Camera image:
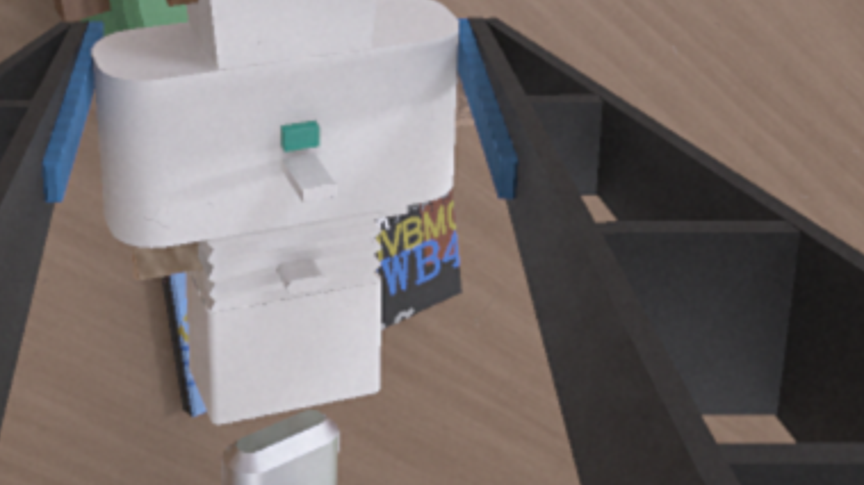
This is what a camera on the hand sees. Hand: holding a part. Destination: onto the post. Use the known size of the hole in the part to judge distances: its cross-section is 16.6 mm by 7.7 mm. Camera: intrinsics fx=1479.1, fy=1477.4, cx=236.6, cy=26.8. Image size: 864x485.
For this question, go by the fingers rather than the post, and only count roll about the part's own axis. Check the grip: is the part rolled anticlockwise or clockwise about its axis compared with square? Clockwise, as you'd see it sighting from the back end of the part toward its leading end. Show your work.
Across its leading end, its midline runs from (200, 397) to (364, 364)
Square in the fingers, that would run from (197, 381) to (369, 380)
So it's rolled about 17° anticlockwise
=> anticlockwise
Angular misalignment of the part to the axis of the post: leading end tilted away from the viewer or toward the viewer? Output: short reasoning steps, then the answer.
Leading end at (283, 380)
30 mm back along its center line: (279, 157)
If it were straight, that would be at (284, 151)
The difference has a component of 5.1 px toward the viewer
At about 4.01 px/mm, that's 5.1 / 4.01 = 1.3 mm
Its back end leans asin(1.3 / 30) = 2° that way, so its leading end points away from the viewer
=> away
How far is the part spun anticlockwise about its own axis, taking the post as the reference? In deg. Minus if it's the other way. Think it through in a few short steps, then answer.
Across its leading end, its midline runs from (200, 397) to (364, 364)
Matched to the post, that would run from (211, 413) to (351, 350)
So it's rolled about 18° clockwise
=> -18
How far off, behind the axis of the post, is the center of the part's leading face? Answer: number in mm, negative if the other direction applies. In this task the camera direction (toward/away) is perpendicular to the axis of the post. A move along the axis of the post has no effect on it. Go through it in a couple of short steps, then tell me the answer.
Leading end at (283, 380), post at (281, 431)
Gap along the axis ≈ 5.8 mm
Pushed straight on, it lands at (283, 422)
Its miss has a component of 9.1 px away from the viewer
Scale that way ≈ 5.16 px/mm
Offset = 9.1 / 5.16 = 1.8 mm
=> 1.8
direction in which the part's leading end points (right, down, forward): [0.03, 0.92, 0.40]
